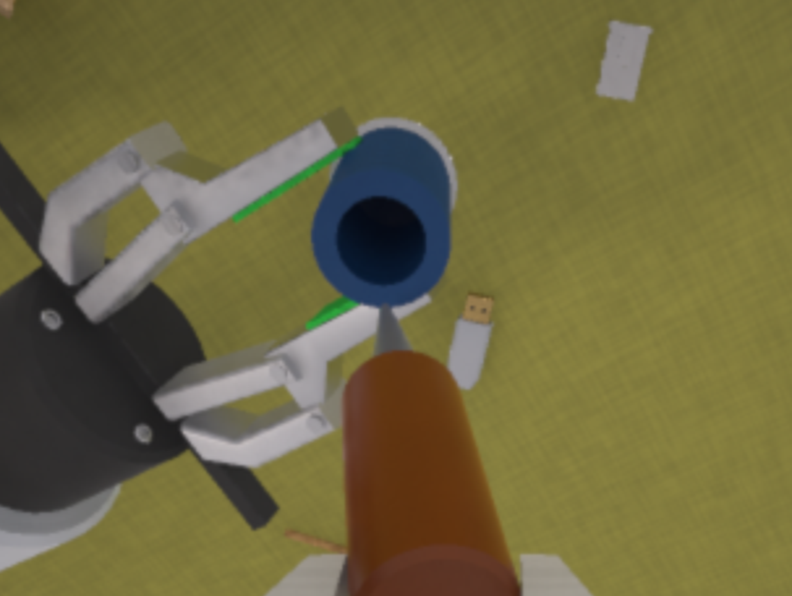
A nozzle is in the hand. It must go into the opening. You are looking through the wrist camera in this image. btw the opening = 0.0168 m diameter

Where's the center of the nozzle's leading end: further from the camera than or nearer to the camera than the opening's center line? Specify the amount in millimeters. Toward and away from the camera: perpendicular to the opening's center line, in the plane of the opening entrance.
further, 11.5 mm
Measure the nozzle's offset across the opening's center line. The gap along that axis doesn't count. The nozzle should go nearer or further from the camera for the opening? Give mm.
Nearer, 11.5 mm.
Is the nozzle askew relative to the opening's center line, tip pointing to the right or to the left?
left
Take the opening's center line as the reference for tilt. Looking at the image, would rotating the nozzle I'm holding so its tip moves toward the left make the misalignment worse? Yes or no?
Yes
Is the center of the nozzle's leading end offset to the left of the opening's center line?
no
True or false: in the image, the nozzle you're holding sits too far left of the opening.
False
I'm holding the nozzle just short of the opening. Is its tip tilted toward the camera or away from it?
Away from the camera.
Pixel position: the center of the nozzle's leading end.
(385, 309)
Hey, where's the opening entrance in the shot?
(381, 241)
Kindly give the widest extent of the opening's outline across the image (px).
92 px
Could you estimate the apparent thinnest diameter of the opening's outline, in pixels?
87 px
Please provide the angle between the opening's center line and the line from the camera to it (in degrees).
17 deg
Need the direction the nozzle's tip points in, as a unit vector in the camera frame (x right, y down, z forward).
[-0.15, -0.51, 0.85]
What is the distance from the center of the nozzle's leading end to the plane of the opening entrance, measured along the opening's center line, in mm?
3.2 mm
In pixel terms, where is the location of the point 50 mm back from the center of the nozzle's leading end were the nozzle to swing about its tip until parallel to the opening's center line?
(365, 431)
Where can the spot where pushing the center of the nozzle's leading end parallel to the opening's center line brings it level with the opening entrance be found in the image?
(386, 303)
